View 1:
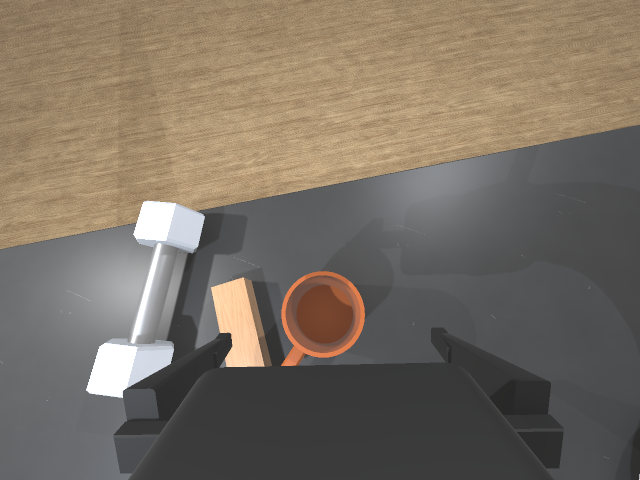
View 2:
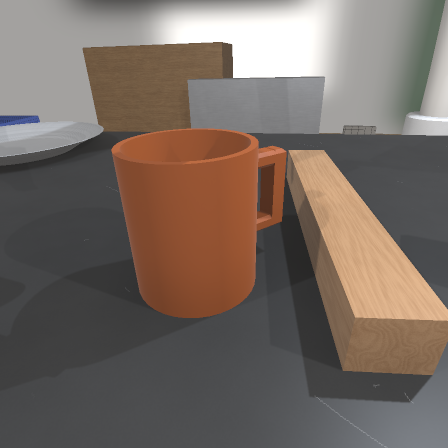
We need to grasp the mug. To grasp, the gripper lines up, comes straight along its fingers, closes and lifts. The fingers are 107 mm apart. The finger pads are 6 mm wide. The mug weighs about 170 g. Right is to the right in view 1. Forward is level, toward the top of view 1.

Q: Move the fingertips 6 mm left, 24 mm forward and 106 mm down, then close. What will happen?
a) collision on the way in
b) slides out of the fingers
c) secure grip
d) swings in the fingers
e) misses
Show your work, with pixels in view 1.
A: Open fingertips: (266, 303) and (380, 300)
Their height above the table: 53 mm
Way in: clear.
The fingers overlap it by 31 mm from their tips.
Width at the pads: 68 mm
Once gripped, the pads press on it head-on.
Weight: about 170 g
Center of mass: (320, 318)
The pads can hold that.
Answer: c

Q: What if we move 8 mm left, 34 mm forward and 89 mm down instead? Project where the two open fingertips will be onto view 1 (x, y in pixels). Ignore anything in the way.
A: (261, 291) and (381, 287)

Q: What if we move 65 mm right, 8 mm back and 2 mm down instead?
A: (352, 355) and (556, 350)

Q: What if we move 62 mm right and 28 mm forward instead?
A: (344, 287) and (537, 282)

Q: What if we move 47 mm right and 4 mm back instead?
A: (317, 347) and (521, 342)

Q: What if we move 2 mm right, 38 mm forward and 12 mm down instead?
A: (247, 274) and (419, 269)

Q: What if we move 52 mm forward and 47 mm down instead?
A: (259, 262) and (400, 258)

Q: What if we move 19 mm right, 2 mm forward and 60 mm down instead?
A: (284, 330) and (427, 326)
